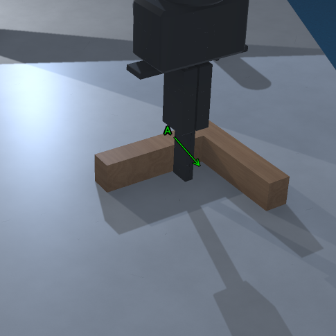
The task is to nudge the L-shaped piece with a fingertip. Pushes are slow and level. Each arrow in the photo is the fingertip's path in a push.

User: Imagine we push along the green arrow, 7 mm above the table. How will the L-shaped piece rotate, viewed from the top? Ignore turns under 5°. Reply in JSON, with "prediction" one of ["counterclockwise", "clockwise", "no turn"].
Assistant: {"prediction": "clockwise"}
